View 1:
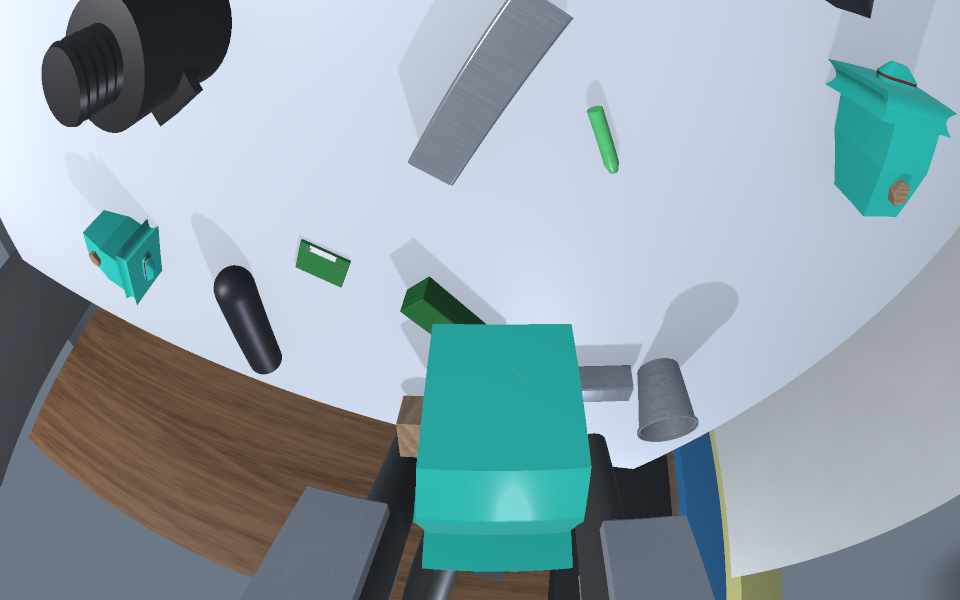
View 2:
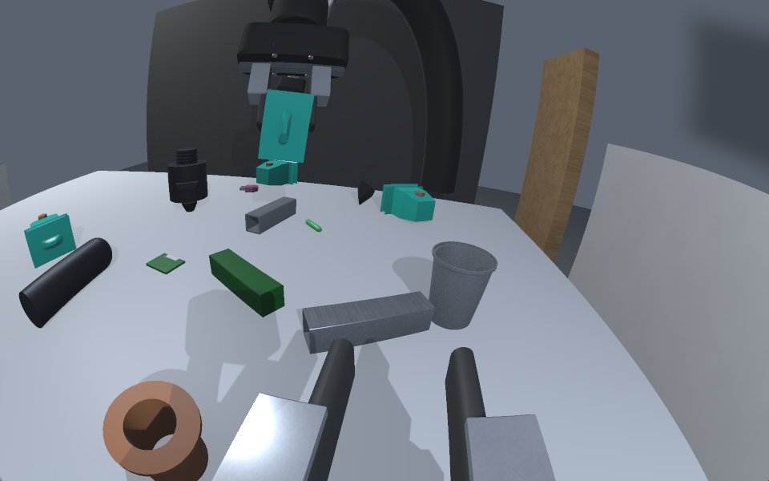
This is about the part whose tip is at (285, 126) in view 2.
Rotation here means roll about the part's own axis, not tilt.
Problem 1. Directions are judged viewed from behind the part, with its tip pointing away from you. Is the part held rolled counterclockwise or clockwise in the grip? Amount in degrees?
Counterclockwise, 5°
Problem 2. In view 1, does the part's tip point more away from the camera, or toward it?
Away
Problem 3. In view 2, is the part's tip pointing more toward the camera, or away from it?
Toward
